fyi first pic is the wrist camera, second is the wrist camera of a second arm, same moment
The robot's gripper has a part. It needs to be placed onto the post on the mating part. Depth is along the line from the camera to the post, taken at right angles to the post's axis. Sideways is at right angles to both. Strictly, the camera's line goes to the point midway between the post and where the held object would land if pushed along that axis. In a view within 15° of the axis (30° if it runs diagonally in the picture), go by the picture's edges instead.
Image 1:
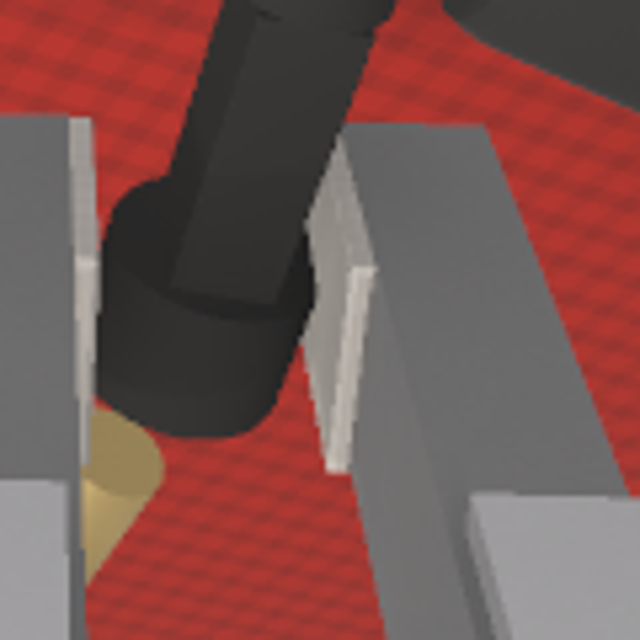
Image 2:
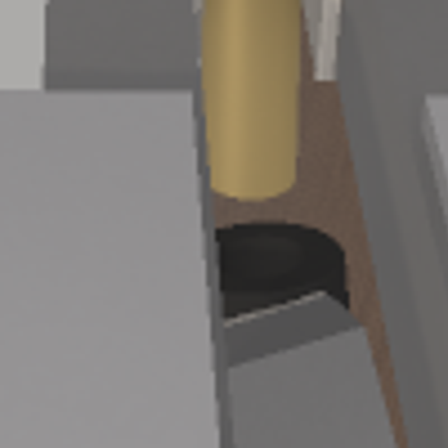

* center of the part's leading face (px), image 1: [175, 366]
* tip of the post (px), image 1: [114, 452]
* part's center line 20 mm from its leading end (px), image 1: [245, 163]
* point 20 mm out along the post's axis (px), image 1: [229, 286]
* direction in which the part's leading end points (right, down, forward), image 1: [-0.19, 0.79, 0.58]
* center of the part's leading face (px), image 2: [258, 256]
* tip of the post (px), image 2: [248, 172]
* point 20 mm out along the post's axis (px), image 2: [245, 354]
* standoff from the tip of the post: 9.6 mm
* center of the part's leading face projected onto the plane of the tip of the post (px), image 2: [260, 167]
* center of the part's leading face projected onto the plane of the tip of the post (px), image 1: [122, 442]
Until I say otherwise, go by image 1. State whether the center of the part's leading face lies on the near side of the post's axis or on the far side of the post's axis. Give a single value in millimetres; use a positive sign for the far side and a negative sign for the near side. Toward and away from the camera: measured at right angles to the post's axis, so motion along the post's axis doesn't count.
1.5
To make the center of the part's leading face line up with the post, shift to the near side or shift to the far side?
near side
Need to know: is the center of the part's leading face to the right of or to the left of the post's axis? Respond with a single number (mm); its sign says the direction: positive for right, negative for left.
0.1
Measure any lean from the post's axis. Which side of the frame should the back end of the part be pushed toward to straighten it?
Right
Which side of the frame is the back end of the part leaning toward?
Left
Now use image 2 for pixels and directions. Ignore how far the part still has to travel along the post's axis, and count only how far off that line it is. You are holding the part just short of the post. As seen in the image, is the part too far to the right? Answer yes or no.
Yes
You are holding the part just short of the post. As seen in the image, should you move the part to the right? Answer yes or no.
No
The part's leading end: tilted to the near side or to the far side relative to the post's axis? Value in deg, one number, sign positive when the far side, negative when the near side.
10
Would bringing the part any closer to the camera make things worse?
No
